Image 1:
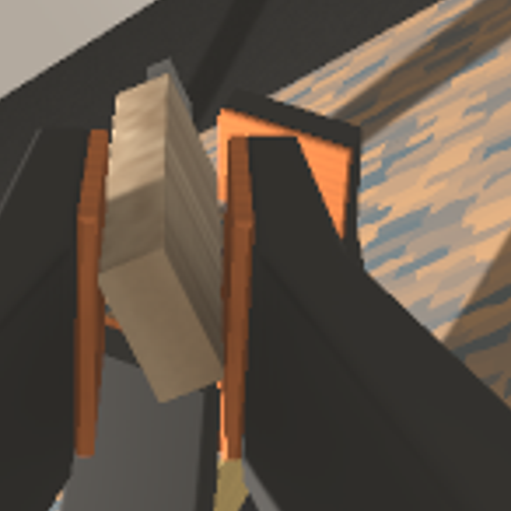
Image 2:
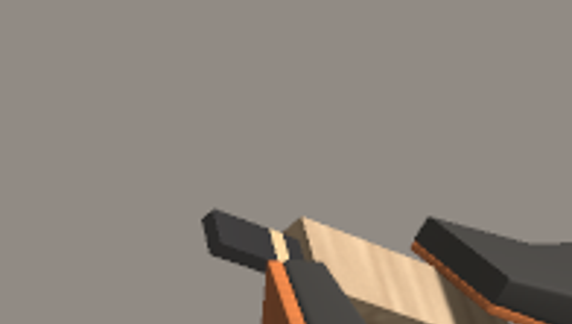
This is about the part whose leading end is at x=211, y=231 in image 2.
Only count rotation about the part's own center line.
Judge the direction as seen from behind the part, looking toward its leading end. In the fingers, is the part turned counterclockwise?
yes
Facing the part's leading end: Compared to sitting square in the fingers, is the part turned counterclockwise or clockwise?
clockwise
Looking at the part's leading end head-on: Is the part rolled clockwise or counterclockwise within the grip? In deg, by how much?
clockwise, 26°
